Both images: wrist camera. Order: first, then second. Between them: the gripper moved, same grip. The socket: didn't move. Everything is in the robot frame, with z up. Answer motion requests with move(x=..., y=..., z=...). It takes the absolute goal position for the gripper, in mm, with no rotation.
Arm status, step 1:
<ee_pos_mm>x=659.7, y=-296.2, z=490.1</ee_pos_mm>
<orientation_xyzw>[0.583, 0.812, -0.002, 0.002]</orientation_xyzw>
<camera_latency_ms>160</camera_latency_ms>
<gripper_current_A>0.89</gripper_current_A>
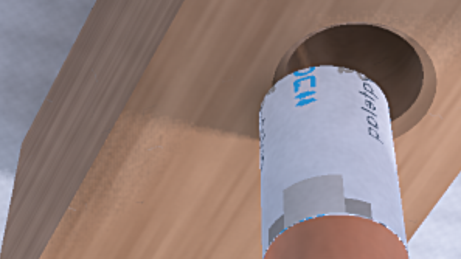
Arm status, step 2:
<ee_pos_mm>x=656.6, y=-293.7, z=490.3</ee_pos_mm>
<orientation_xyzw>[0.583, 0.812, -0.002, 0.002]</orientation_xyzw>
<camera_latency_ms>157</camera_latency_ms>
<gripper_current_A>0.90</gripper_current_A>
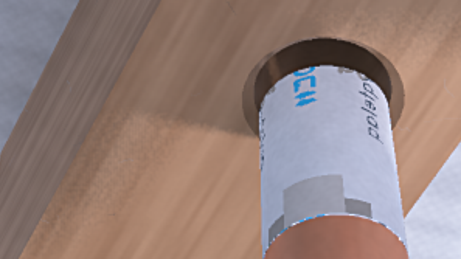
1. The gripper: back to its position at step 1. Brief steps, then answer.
Now at x=656.6, y=-293.7, z=490.3
Move by x=3.1, y=-2.5, z=-0.2
x: 656.6 + 3.1 = 659.7
y: -293.7 - 2.5 = -296.2
z: 490.3 - 0.2 = 490.1
Answer: move(x=659.7, y=-296.2, z=490.1)
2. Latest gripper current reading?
0.90 A
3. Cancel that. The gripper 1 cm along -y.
move(x=656.6, y=-303.7, z=490.3)
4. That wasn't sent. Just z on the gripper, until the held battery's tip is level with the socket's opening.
move(x=656.6, y=-293.7, z=488.1)
